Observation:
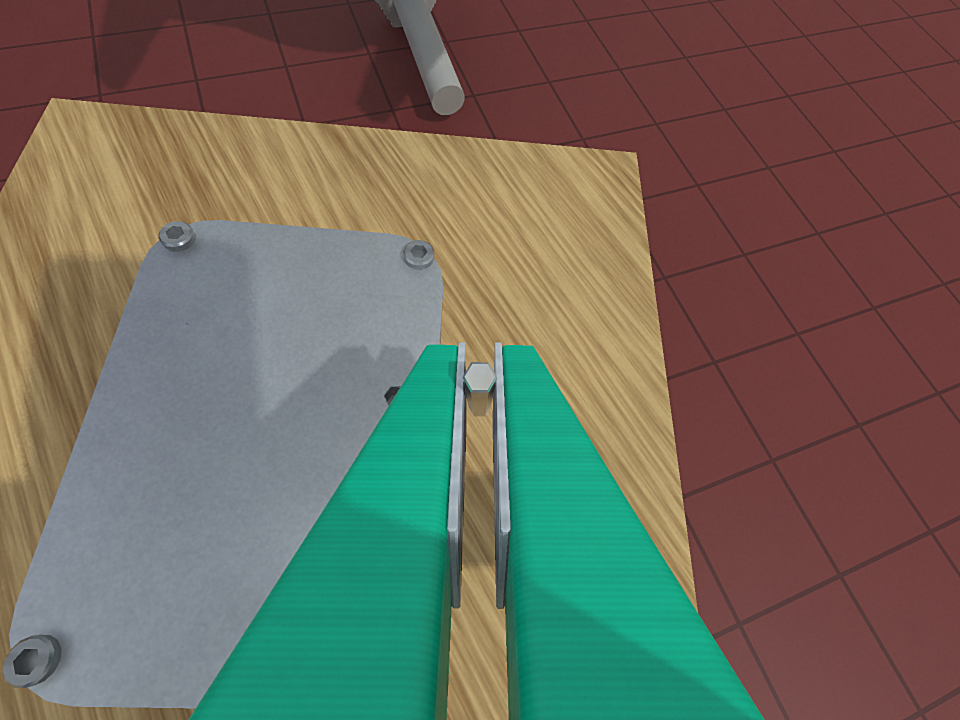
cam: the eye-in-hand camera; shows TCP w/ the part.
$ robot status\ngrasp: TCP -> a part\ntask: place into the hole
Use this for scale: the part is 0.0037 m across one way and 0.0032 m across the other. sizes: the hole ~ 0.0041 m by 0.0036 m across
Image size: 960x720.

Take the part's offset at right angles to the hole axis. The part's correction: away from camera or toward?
Away from the camera.
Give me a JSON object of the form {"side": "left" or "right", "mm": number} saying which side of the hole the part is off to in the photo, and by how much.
{"side": "right", "mm": 14.8}
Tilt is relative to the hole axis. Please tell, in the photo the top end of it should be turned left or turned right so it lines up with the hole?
right
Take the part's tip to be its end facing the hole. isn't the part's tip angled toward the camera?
no
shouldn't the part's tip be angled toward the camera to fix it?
yes
